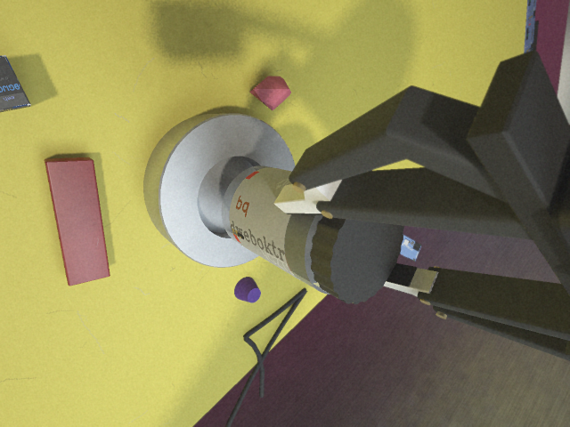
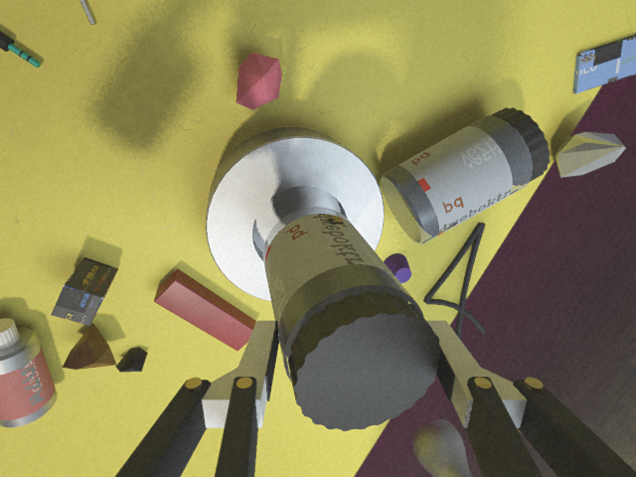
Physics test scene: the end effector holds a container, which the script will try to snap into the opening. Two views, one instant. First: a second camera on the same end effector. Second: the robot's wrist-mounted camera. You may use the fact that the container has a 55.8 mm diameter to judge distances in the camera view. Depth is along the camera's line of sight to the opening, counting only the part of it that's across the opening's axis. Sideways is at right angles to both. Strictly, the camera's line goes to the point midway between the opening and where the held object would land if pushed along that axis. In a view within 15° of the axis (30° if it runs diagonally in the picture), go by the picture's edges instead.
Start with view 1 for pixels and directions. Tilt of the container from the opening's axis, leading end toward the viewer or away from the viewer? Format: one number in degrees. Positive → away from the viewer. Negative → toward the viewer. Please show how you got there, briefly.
If it were straight, the container would be seen about 36° from end-on
It's seen about 36° from end-on
Its tail end leans 36 - 36 = 0°
Answer: 0
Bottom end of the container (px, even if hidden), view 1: (257, 206)
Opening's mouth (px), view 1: (237, 198)
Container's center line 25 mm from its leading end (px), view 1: (279, 214)
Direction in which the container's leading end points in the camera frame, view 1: [-0.62, -0.23, 0.75]
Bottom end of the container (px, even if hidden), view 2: (311, 251)
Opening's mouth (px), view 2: (301, 233)
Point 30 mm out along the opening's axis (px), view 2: (311, 255)
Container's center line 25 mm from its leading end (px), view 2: (322, 273)
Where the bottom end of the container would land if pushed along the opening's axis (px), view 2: (302, 232)
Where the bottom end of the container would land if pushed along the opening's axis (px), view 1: (238, 199)
